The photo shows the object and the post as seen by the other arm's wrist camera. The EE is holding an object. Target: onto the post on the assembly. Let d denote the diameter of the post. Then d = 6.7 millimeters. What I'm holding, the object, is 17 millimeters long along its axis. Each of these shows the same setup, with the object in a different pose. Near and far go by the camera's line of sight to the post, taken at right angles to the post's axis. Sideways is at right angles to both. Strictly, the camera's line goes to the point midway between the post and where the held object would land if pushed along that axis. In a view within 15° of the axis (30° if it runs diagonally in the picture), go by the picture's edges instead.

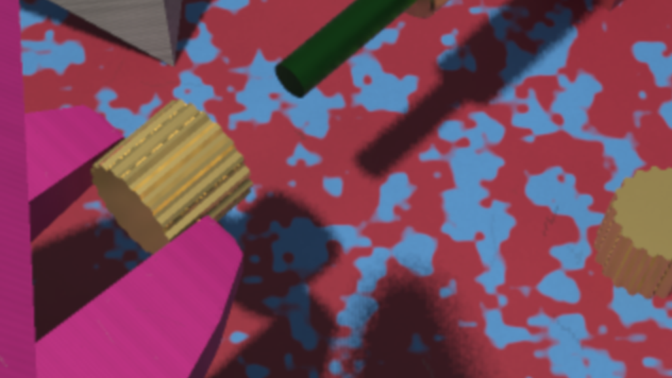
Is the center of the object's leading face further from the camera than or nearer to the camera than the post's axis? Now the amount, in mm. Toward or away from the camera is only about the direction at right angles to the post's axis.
0 mm

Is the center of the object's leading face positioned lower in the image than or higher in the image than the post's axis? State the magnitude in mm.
0 mm

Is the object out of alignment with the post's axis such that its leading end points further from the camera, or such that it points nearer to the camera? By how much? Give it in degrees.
0°

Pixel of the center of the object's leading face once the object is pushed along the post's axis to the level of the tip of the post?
[289, 81]

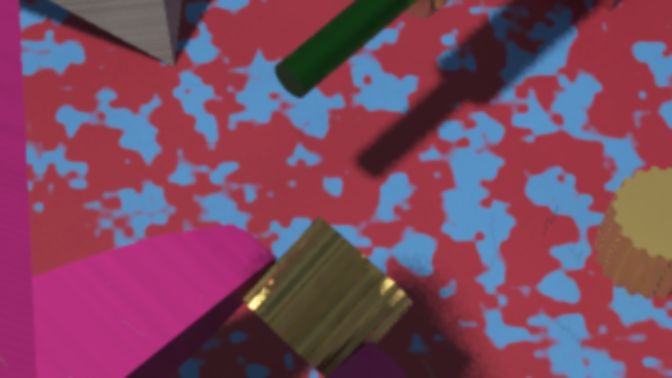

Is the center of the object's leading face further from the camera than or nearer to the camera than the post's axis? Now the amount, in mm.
nearer, 10 mm

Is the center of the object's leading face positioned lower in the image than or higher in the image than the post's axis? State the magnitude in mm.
lower, 28 mm

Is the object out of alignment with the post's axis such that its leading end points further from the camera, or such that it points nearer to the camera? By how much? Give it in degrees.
nearer, 19°

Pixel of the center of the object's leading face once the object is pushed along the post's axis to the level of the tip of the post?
[429, 201]

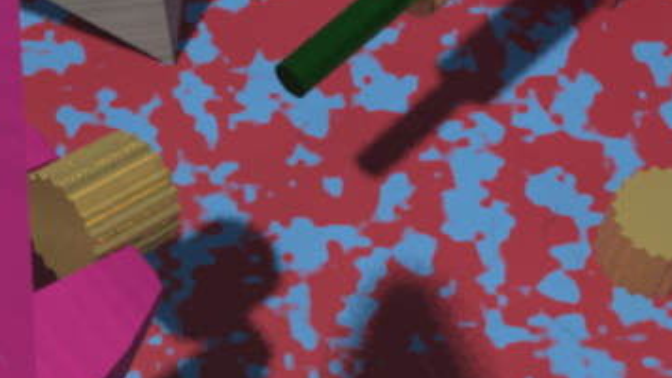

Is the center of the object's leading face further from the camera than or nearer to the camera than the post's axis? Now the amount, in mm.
further, 2 mm

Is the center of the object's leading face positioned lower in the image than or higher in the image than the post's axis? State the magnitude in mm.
higher, 2 mm

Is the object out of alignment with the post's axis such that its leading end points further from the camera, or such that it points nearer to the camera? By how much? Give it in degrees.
further, 14°

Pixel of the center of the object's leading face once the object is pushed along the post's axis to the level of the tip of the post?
[275, 74]

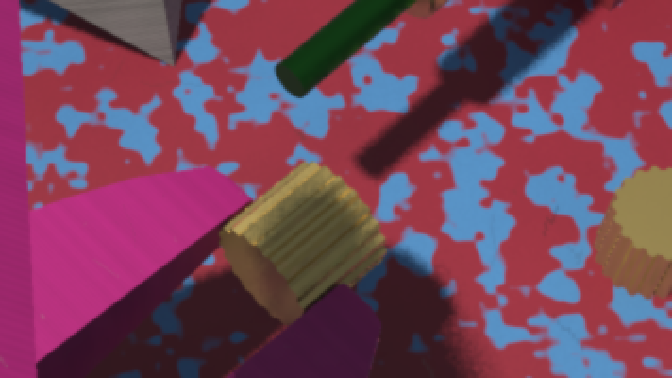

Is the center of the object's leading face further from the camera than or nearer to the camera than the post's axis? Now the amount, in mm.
nearer, 8 mm

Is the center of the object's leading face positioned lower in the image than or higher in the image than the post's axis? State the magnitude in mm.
lower, 20 mm

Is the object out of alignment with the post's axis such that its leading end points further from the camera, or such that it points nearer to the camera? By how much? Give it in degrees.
nearer, 1°

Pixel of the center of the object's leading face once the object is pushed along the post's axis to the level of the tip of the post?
[391, 167]

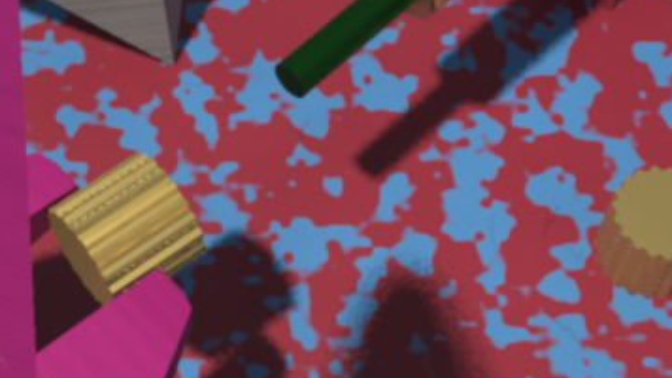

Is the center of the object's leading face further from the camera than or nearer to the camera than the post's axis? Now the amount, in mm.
further, 3 mm

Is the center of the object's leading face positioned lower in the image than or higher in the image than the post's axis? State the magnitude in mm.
lower, 3 mm

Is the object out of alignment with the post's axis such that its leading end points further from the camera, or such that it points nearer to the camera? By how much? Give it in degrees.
nearer, 3°

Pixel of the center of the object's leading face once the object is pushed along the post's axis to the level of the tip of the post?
[293, 99]

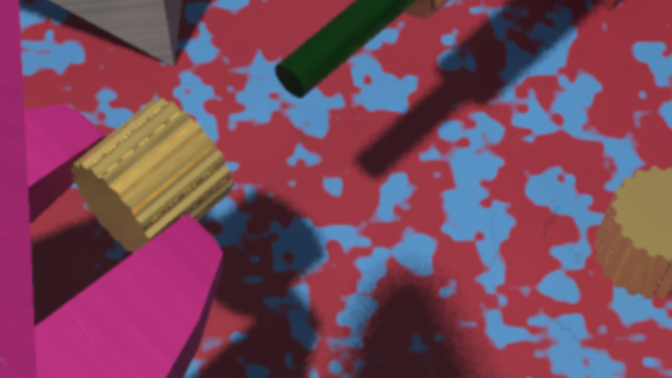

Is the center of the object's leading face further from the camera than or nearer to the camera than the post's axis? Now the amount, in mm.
further, 1 mm

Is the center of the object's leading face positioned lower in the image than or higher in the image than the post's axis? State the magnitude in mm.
higher, 2 mm

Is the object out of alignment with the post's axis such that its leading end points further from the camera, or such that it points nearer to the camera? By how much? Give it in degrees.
0°

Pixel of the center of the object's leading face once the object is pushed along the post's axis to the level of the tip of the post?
[280, 72]

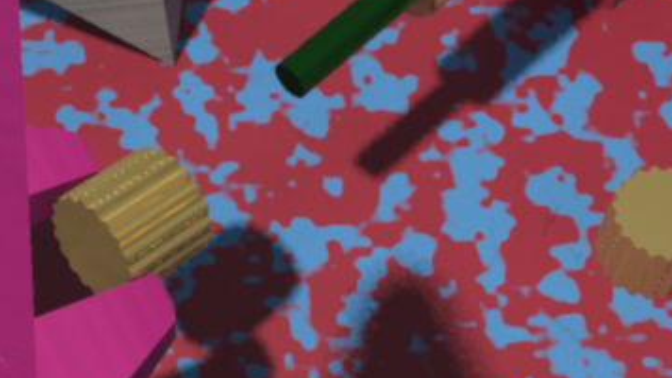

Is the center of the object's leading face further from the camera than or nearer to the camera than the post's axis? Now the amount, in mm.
further, 6 mm

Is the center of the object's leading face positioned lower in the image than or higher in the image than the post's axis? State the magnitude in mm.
lower, 2 mm

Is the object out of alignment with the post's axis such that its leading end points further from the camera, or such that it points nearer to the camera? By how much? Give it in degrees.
further, 12°

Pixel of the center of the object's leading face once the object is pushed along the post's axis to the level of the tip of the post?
[286, 101]
